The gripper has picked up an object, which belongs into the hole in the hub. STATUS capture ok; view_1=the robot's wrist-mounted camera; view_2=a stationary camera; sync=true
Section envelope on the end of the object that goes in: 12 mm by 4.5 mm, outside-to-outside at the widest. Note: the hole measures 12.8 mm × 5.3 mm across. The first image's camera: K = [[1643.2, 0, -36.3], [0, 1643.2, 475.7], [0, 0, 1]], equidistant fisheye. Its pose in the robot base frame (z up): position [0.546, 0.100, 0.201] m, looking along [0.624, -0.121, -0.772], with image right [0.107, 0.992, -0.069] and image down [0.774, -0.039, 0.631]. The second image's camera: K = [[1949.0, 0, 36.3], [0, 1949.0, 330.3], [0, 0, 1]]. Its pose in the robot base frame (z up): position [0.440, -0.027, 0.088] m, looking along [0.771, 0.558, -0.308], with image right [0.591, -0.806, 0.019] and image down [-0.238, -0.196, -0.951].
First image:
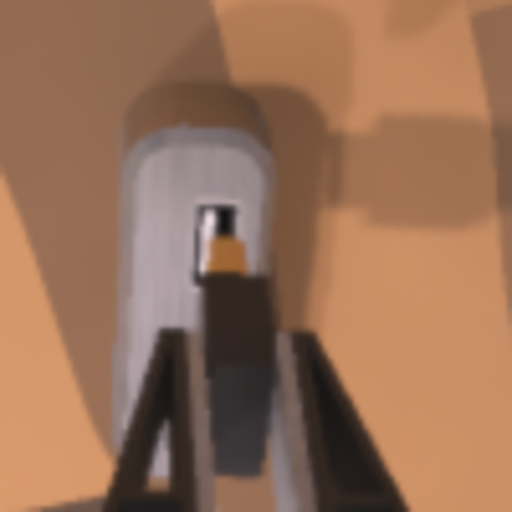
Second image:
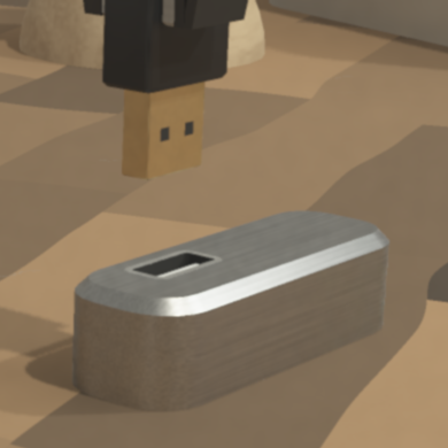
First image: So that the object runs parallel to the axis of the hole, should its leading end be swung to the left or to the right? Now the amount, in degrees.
0°
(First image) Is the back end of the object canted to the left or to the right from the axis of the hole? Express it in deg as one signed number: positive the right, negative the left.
0
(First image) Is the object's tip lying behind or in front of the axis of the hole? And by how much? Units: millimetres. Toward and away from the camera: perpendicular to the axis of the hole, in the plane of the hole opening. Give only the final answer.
3.5 mm in front
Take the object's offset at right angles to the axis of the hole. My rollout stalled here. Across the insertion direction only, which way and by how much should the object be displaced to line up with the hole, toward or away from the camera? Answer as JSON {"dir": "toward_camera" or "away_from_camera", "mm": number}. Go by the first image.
{"dir": "away_from_camera", "mm": 3.5}
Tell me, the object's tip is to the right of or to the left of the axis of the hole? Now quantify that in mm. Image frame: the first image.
0.6 mm right
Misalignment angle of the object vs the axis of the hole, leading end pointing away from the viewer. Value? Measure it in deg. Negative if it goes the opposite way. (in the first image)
0
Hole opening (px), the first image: [214, 246]
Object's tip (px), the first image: [222, 279]
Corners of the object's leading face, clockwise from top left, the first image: [207, 237], [244, 238], [237, 319], [201, 318]
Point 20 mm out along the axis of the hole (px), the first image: [223, 331]
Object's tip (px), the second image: [161, 170]
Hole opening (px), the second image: [173, 264]
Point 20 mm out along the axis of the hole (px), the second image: [179, 120]
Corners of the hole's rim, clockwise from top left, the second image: [129, 270], [186, 252], [216, 259], [160, 277]
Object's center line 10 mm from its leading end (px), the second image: [164, 96]
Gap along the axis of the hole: 13.7 mm
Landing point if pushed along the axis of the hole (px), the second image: [157, 269]
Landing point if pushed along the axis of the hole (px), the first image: [216, 223]
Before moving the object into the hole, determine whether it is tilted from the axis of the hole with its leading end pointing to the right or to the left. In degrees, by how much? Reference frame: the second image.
0°
